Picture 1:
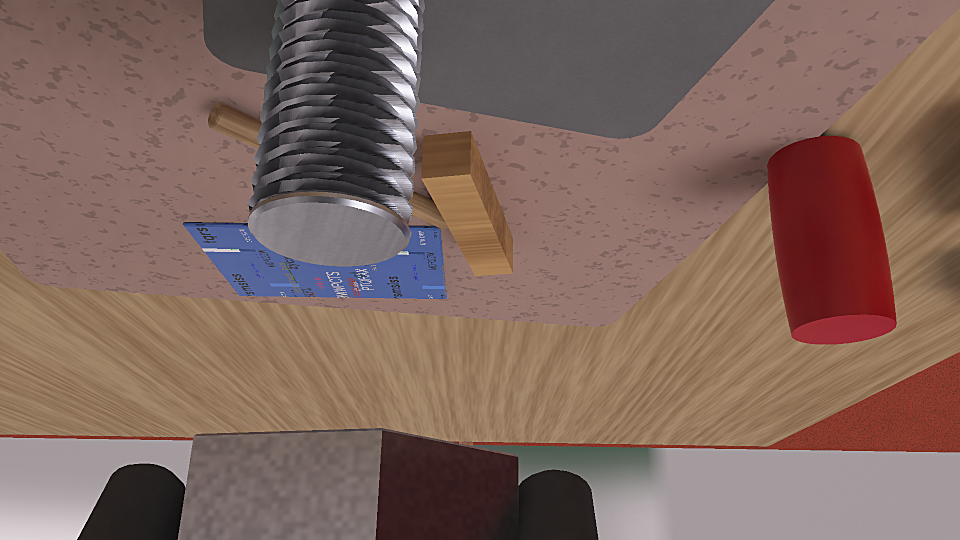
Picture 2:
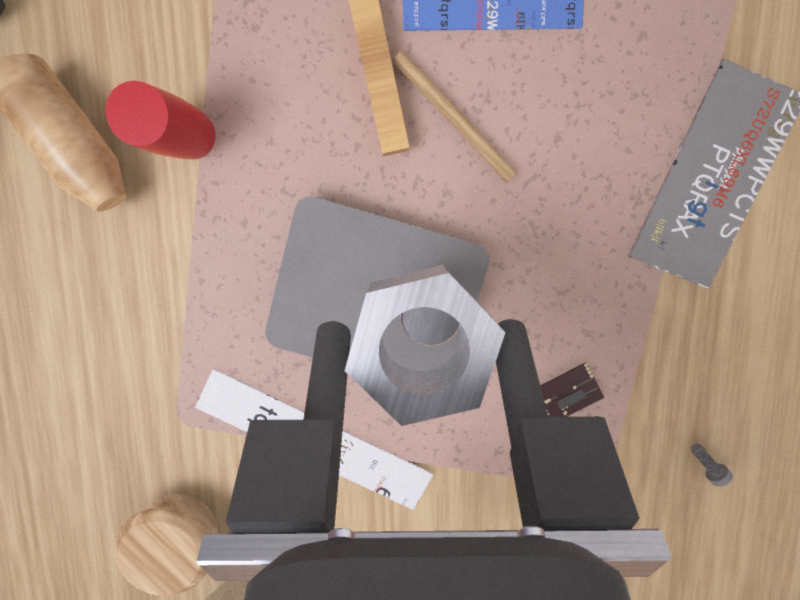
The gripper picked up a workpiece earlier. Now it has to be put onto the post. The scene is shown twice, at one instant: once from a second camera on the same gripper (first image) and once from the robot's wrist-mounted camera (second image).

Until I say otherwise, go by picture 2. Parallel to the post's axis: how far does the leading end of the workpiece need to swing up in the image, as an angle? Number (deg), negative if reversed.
0
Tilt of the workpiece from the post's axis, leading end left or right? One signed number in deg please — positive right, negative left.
0
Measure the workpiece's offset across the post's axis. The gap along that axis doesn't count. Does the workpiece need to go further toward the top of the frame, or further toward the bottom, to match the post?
Further toward the bottom
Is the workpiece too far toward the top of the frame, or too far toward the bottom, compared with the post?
Too far toward the top
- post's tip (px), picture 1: (329,237)
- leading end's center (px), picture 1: (351,458)
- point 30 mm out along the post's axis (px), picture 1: (309,447)
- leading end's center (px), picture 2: (421,333)
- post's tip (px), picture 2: (431,316)
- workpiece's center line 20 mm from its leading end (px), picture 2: (424,351)
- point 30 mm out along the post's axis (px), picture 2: (437,337)
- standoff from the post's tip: 31 mm
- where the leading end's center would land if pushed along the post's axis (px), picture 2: (417,312)
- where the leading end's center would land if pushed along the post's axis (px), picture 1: (367,242)
